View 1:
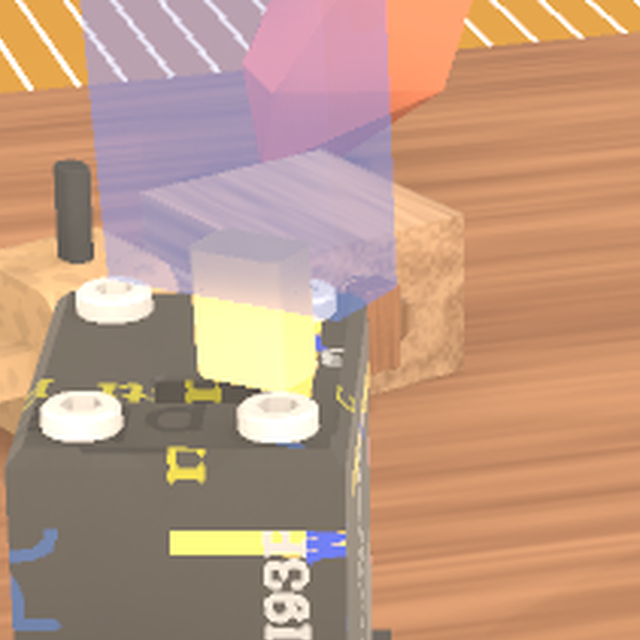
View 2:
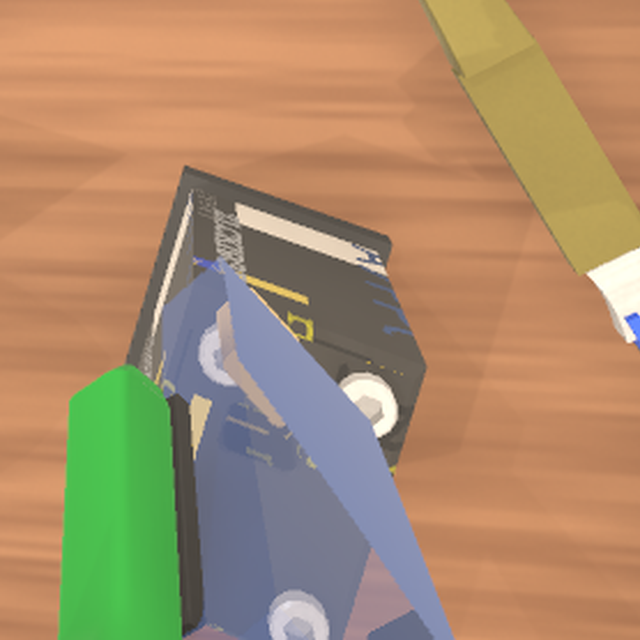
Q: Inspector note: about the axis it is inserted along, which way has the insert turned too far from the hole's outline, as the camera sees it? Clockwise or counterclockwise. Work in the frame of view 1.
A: clockwise
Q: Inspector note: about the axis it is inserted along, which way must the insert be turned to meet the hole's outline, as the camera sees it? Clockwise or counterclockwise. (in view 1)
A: counterclockwise
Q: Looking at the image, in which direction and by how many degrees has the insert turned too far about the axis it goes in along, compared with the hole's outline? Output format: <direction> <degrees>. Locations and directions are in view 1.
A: clockwise 30
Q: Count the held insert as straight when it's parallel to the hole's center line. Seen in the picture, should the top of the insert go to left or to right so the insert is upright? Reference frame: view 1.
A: right
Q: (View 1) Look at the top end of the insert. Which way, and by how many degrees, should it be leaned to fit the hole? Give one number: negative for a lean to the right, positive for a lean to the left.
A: -2°
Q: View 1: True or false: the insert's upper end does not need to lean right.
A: false
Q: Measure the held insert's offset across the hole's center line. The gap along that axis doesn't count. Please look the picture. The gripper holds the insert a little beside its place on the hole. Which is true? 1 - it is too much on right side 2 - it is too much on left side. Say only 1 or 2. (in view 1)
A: 1
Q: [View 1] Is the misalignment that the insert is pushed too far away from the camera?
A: No
